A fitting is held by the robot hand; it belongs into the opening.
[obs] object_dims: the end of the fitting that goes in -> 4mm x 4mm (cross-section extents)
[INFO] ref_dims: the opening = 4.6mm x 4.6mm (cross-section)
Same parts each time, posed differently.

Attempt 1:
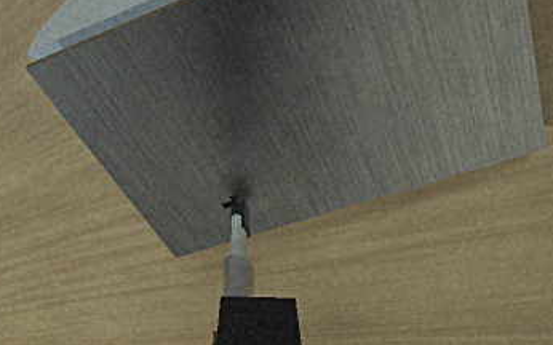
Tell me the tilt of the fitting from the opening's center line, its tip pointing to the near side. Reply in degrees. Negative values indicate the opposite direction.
0
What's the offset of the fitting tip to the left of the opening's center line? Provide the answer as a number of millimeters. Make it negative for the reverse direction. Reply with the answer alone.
-2.0
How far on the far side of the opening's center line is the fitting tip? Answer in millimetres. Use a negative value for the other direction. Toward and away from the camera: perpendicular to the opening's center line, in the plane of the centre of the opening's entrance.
-0.9
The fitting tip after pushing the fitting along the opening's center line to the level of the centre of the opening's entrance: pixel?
[240, 201]

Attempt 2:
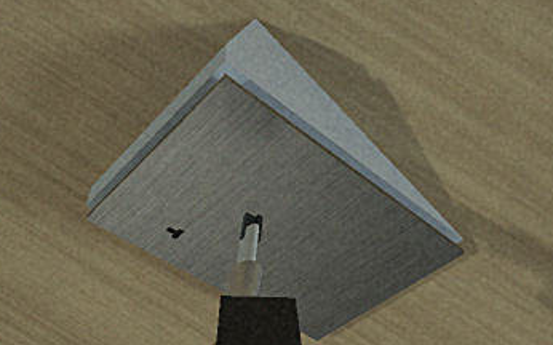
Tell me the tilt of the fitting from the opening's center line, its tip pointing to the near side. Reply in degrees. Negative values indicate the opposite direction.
-4
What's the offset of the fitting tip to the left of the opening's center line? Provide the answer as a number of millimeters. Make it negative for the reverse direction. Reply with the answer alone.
-20.4
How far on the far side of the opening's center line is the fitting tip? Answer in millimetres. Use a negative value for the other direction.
-27.0
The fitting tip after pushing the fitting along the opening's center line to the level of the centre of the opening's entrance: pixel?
[252, 167]

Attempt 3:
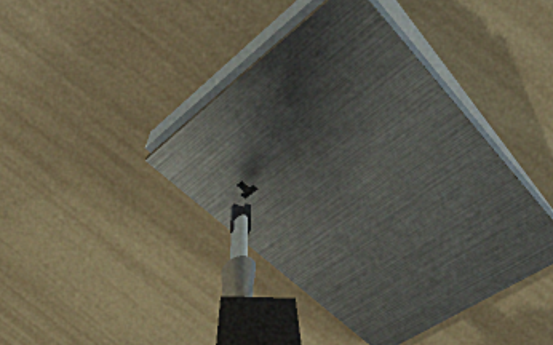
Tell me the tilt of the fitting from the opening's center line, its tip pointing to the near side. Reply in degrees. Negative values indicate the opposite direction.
7
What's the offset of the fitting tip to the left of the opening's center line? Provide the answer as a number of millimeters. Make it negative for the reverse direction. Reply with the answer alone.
0.9
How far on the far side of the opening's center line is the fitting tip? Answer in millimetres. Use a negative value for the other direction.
1.0
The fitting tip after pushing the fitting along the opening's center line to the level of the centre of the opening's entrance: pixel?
[241, 191]

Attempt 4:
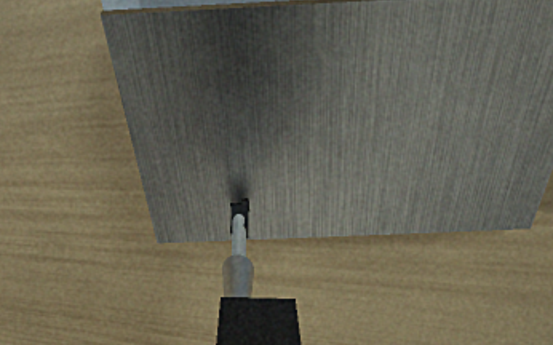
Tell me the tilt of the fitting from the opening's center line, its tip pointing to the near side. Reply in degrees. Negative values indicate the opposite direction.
0
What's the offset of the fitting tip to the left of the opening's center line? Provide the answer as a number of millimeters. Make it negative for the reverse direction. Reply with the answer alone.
0.0
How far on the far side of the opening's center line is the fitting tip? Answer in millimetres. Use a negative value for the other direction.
0.0
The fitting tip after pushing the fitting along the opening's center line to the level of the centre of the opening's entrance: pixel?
[239, 205]

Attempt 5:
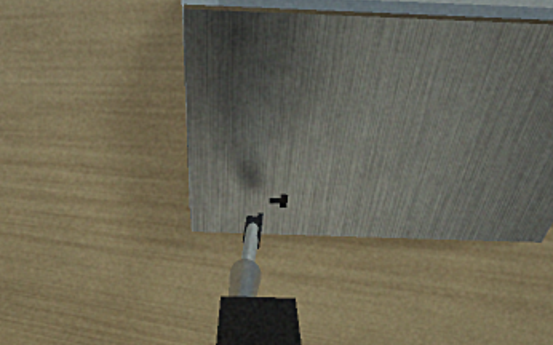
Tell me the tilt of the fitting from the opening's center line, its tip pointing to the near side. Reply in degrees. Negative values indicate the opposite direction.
-5
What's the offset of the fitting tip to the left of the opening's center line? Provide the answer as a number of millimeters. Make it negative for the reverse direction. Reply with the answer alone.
5.9
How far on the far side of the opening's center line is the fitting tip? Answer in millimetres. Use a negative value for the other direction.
-0.2
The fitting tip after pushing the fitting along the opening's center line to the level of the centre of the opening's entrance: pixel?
[254, 200]

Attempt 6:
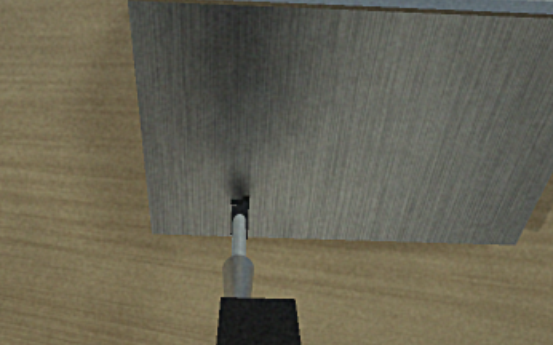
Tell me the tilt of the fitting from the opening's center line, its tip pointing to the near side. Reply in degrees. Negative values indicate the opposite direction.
0
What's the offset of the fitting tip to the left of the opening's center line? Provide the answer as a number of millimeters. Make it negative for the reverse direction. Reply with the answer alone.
0.0
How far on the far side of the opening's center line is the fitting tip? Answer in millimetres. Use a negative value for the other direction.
0.0
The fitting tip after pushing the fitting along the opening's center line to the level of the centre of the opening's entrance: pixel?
[240, 202]

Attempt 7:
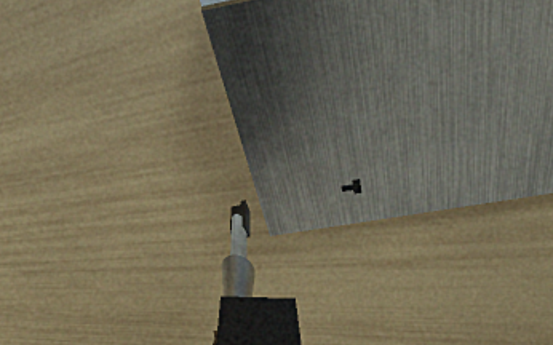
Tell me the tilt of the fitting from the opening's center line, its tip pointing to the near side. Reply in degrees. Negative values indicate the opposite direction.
0
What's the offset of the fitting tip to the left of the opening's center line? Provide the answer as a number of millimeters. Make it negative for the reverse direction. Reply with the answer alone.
26.6
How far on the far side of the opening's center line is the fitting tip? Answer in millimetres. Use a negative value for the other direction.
2.5
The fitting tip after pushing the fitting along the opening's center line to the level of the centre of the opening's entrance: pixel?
[240, 202]

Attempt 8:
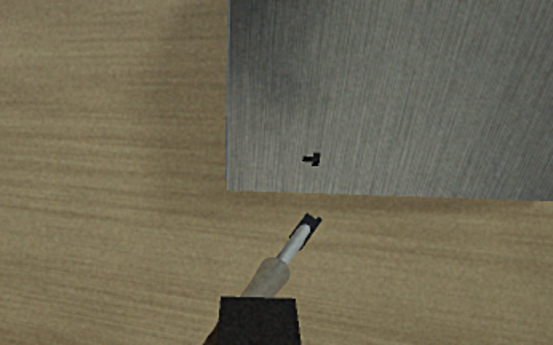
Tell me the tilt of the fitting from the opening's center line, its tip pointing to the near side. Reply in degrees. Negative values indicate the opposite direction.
-7
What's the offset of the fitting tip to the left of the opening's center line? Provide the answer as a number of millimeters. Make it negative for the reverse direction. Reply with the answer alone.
1.1
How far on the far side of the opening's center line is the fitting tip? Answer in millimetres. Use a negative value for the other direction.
-0.6
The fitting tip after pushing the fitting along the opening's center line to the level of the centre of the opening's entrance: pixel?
[307, 157]
